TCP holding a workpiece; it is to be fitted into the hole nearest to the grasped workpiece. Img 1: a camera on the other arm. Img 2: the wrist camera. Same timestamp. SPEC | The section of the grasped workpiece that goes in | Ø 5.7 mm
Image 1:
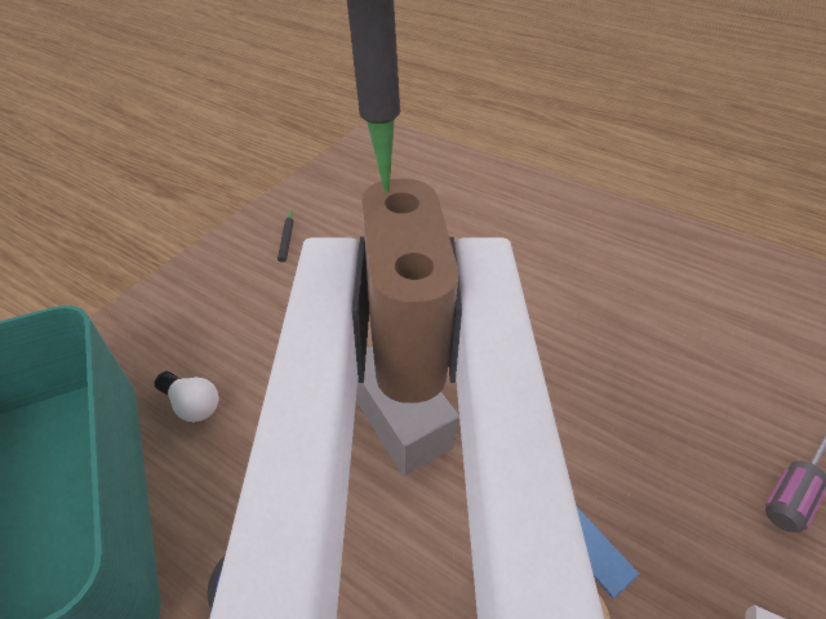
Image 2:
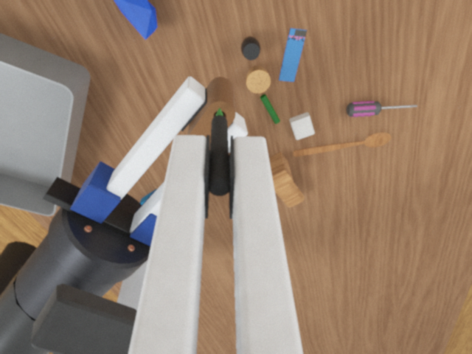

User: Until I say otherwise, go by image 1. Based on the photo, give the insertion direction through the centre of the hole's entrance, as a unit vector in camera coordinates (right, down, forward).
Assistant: [-0.01, 0.68, 0.73]

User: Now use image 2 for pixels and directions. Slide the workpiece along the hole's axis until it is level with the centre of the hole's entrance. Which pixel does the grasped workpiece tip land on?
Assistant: (219,108)

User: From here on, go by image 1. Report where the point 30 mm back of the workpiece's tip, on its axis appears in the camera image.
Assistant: (374,45)

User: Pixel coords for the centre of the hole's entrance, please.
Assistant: (401,202)

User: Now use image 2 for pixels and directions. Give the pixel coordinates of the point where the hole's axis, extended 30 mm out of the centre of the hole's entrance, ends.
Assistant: (219,147)

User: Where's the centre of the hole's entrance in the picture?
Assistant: (219,116)

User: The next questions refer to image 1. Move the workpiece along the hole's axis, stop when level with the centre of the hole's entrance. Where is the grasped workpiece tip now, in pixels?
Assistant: (386,192)

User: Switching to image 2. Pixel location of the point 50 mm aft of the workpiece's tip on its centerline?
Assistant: (219,155)

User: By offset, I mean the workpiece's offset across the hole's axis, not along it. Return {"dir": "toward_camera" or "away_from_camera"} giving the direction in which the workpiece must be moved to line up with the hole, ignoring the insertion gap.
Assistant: {"dir": "away_from_camera"}

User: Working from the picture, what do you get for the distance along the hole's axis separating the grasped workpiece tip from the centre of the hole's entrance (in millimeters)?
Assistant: 0.2 mm

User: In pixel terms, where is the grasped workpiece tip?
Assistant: (219,108)

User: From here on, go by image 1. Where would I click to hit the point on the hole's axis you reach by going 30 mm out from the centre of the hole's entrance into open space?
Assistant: (402,60)

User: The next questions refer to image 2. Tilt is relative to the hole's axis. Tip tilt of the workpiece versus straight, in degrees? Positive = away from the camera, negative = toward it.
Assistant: +6°

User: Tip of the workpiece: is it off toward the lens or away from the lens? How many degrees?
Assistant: Away from the lens, 6°

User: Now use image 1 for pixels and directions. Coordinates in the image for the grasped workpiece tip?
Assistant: (386,191)
